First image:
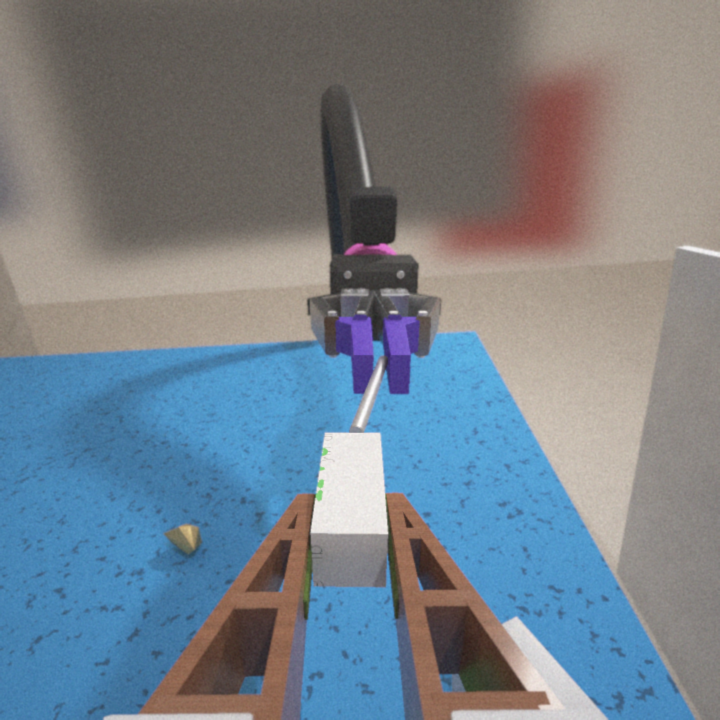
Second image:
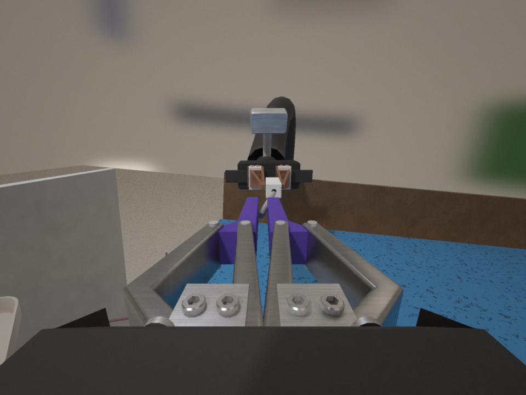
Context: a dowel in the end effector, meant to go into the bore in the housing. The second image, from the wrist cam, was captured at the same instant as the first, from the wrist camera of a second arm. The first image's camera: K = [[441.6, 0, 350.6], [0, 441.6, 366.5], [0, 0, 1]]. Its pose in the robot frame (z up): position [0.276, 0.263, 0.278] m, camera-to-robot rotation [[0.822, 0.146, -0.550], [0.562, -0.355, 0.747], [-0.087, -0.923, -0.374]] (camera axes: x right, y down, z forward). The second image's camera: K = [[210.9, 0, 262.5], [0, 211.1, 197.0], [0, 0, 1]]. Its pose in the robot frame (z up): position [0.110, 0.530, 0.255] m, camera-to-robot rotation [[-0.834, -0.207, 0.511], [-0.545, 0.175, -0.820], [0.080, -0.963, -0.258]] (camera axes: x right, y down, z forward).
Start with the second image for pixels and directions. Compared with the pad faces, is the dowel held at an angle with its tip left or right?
right
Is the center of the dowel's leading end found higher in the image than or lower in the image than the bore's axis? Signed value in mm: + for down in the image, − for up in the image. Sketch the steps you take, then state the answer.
Tip at (273, 193), bore at (273, 191)
Gap along the axis ≈ 11.3 mm
Pushed straight in, it lands at (272, 190)
Its miss has a component of 0.8 px up in the image
Scale that way ≈ 0.97 px/mm
Offset = 0.8 / 0.97 = 0.8 mm
Answer: -0.8
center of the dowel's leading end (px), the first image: (356, 432)
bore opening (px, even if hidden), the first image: (351, 455)
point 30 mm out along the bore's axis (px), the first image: (353, 406)
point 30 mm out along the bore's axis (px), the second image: (275, 199)
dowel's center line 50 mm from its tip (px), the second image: (264, 209)
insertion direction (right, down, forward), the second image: [0.00, -0.25, 0.97]
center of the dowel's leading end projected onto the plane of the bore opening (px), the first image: (355, 453)
